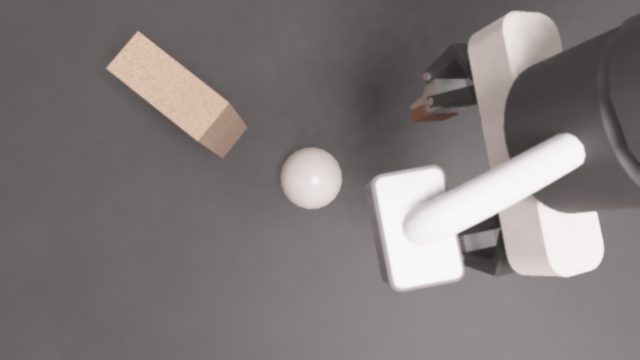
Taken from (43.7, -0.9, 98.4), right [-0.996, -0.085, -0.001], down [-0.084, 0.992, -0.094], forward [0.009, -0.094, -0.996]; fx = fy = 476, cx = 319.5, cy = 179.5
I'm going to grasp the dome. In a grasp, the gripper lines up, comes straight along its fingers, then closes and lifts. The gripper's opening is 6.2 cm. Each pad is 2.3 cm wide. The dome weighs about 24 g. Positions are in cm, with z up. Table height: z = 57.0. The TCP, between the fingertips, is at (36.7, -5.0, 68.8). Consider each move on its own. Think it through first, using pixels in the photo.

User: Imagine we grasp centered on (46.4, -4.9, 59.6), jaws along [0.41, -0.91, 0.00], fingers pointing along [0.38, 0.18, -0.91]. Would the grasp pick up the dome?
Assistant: Open fingertips: (278, 138) and (303, 209)
Their height above the table: 2.6 cm
Way in: clear.
The fingers overlap it by 0.6 cm from their tips.
They meet a corner or a slope.
That's too steep for friction to hold.
Answer: No.

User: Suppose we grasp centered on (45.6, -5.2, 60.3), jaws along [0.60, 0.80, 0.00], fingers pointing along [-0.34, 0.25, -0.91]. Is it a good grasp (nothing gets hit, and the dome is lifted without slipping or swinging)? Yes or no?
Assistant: Open fingertips: (275, 198) and (326, 141)
Their height above the table: 3.3 cm
Way in: clear.
Between the pads: nothing. They close 0.7 cm short of it.
Answer: No
